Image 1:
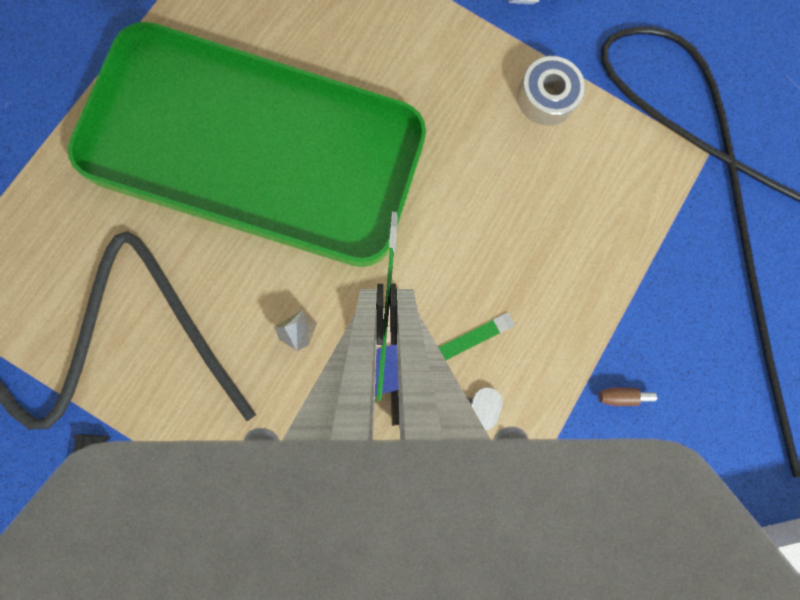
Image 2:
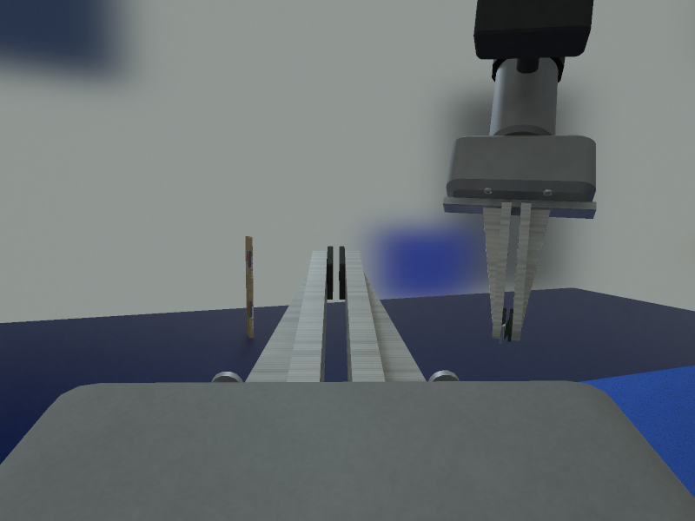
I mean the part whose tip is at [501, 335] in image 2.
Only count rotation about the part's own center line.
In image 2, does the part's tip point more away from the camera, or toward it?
Toward
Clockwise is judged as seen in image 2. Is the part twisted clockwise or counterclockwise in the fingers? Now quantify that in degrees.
Clockwise, 4 degrees
